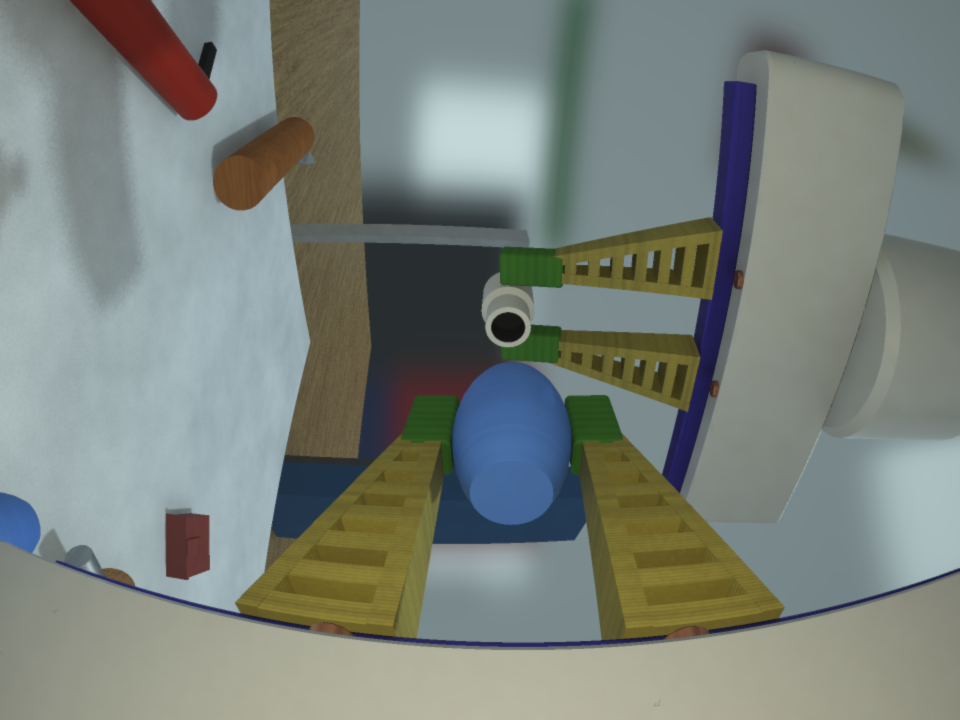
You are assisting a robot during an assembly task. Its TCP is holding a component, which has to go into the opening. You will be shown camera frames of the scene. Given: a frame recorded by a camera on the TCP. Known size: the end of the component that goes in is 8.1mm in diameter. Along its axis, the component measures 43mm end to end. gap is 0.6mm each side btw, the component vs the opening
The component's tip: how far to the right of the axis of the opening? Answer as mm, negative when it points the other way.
0.9
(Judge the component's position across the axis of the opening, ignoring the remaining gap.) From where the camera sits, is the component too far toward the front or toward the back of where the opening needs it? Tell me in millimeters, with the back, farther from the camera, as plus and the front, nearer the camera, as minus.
+1.3 mm
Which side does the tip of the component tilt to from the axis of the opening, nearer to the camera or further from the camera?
Further
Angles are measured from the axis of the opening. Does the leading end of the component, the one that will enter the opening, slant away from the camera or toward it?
away
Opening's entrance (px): (508, 327)
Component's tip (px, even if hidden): (512, 375)
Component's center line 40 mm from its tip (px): (511, 483)
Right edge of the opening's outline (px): (525, 327)
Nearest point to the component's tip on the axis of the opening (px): (508, 370)
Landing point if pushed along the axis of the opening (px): (511, 331)
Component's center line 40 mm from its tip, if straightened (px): (512, 505)
